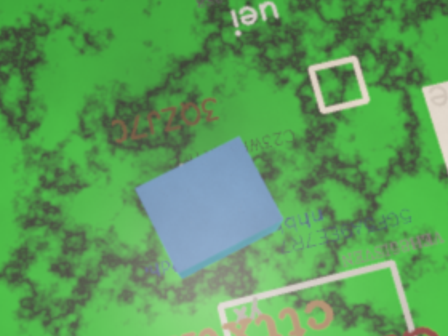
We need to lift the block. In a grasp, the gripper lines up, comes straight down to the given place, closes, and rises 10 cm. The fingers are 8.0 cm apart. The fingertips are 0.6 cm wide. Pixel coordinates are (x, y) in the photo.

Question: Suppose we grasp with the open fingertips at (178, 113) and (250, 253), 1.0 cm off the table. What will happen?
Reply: It's held firmly, and lifts cleanly.
